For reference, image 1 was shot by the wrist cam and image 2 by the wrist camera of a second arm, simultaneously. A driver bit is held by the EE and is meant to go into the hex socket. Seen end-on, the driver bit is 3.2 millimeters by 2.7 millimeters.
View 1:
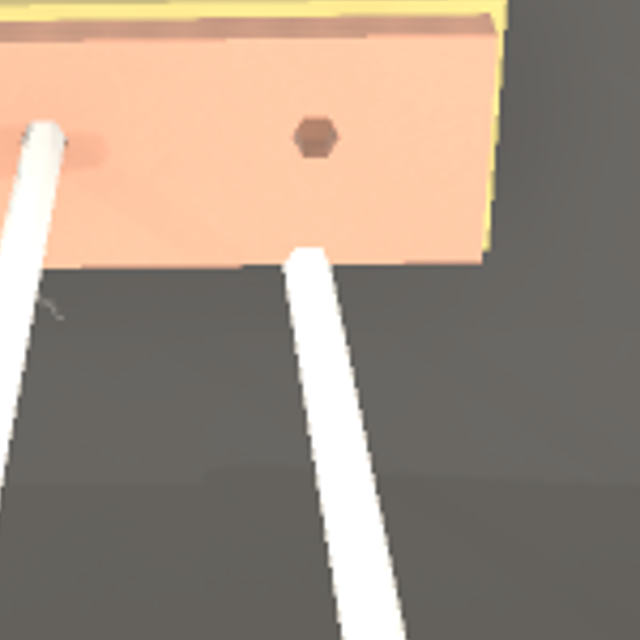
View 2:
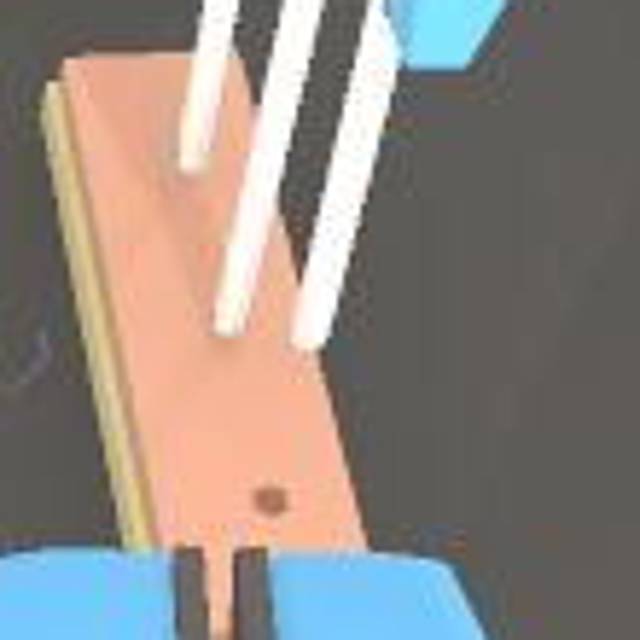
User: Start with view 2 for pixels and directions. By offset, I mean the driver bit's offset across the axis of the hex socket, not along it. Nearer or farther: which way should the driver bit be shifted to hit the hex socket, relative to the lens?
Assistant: Nearer

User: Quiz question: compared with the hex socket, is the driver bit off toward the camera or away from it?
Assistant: Away from it

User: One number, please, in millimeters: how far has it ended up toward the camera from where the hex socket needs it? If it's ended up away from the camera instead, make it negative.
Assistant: -1.4 mm

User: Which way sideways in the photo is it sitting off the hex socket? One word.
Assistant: left

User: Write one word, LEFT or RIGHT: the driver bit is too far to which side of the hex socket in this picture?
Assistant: LEFT

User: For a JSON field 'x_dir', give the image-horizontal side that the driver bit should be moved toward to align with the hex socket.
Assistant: right

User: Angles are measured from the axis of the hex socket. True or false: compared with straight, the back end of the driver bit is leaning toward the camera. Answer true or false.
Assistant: true

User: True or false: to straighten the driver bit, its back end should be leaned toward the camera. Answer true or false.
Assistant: false

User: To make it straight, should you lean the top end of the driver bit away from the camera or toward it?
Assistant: away
